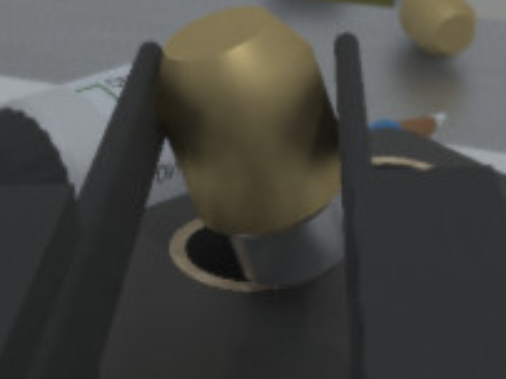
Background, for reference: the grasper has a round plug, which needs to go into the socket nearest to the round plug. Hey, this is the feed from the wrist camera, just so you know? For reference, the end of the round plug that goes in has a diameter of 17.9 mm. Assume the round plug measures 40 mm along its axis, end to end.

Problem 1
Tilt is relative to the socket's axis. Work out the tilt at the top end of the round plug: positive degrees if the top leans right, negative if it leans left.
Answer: -23°
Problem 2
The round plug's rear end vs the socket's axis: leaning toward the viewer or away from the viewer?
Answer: toward
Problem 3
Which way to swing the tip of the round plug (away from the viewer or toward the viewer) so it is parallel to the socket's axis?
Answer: toward
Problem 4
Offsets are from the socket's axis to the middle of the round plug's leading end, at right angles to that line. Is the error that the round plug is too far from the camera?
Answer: No
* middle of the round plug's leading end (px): (302, 260)
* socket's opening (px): (244, 249)
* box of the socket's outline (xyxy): [184, 220, 302, 282]
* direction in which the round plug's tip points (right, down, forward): [0.30, 0.88, 0.37]
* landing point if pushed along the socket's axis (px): (301, 275)
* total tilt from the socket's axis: 23°
